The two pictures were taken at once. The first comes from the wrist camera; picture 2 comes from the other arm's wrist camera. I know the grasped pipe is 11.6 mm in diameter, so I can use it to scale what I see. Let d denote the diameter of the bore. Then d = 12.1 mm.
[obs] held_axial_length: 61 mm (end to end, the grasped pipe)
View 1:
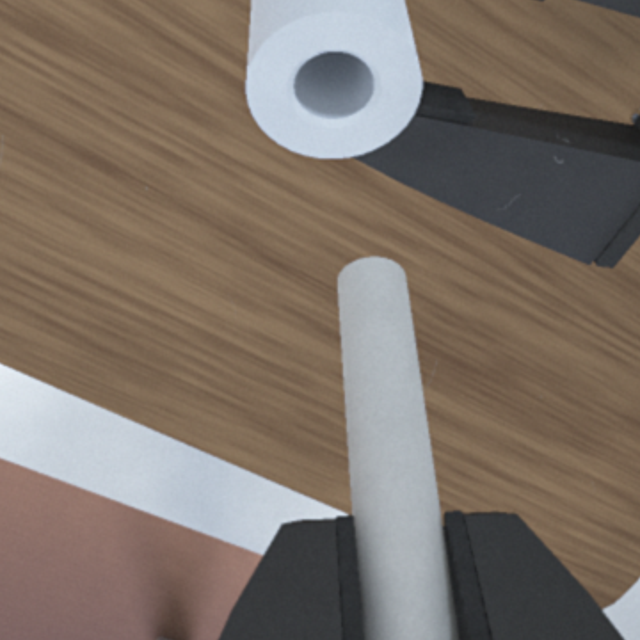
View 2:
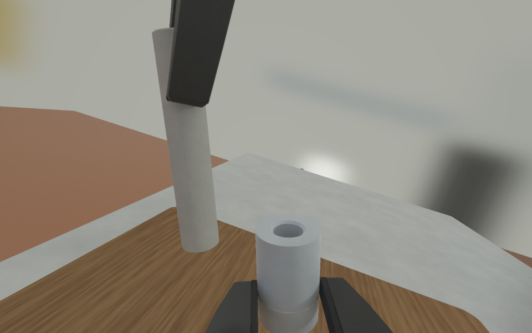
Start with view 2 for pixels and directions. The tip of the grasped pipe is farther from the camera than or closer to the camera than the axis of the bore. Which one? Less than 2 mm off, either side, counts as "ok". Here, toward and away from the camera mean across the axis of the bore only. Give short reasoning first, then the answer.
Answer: View 2: tip at [200, 242], bore at [288, 228]
View 1: tip at [371, 280], bore at [334, 90]
Let g be the gap along the axis, d the offset away from view 2's camera, and s the offset to the right in view 2
s ≈ -31.1 mm
In view 2 it looks -4.9 mm out along the axis: 0.88 g + 0.46 d + 0.08 s = -4.9
In view 1 it looks 3.7 mm across the axis (right is positive): -0.92 d + 0.38 s = 3.7
Solving: g = 6.1 mm, d = -16.9 mm
Answer: Closer
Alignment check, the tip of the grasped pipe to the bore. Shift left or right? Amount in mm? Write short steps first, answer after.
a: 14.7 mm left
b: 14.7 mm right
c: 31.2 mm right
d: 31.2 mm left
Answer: Tip at [200, 242], bore at [288, 228]
Gap along the axis ≈ 6.1 mm
Pushed straight in, it lands at [202, 258]
Its miss has a component of 86.0 px left
Scale that way ≈ 2.76 px/mm
Offset = 86.0 / 2.76 = 31.2 mm
Answer: c
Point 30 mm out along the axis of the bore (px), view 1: [345, 229]
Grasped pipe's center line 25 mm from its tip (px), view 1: [385, 409]
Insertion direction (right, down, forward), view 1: [-0.05, -0.63, 0.78]
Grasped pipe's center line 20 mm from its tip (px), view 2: [193, 183]
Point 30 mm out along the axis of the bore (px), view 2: [288, 154]
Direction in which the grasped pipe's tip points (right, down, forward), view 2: [0.04, 0.96, 0.26]
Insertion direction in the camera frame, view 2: [0.02, 0.97, 0.25]
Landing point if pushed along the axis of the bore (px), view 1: [368, 255]
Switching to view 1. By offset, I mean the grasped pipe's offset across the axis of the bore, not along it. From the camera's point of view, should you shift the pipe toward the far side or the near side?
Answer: The near side
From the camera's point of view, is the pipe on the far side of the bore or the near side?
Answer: The far side
